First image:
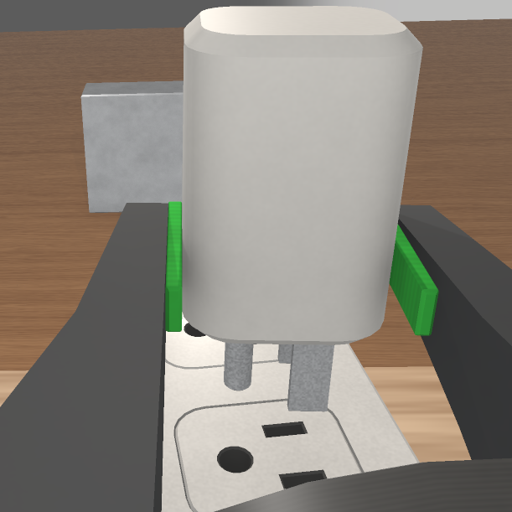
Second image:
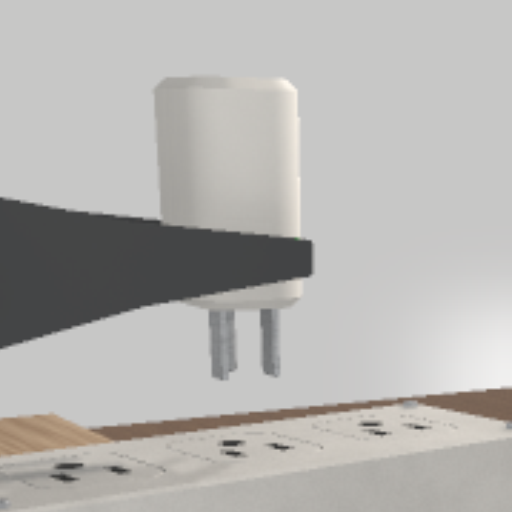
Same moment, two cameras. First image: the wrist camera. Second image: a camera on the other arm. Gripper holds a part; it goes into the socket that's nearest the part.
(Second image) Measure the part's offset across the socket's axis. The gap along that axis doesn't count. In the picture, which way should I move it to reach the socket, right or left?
right
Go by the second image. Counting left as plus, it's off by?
0.9 mm
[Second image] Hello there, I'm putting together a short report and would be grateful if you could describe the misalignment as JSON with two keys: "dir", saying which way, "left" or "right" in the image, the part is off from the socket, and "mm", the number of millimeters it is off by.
{"dir": "left", "mm": 0.9}
